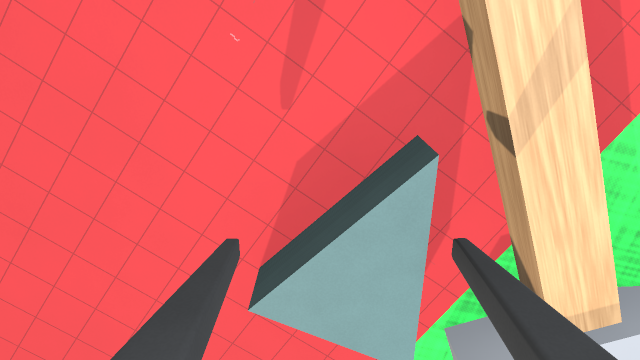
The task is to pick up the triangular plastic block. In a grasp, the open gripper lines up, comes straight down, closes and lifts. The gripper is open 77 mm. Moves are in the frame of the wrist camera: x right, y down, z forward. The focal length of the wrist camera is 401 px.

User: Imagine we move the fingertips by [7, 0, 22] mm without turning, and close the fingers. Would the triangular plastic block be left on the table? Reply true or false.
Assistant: false

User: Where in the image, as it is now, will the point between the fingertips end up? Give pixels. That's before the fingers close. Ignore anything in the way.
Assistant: [359, 238]

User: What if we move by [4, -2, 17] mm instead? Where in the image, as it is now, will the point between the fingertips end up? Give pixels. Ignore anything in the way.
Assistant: [352, 236]

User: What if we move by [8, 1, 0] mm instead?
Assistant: [368, 249]

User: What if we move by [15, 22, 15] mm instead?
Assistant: [380, 295]

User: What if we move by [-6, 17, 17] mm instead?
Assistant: [328, 281]

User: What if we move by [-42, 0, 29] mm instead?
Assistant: [244, 236]
